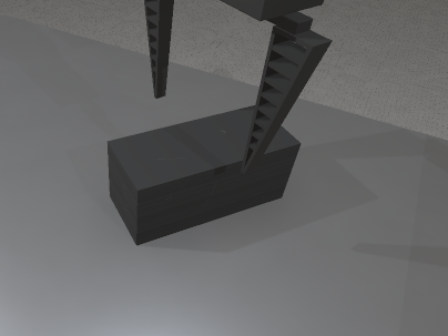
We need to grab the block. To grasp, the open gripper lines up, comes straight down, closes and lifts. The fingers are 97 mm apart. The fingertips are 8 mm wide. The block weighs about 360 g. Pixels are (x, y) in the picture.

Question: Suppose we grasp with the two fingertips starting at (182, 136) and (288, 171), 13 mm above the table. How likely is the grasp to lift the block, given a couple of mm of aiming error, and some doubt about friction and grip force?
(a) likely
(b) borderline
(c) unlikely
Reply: c
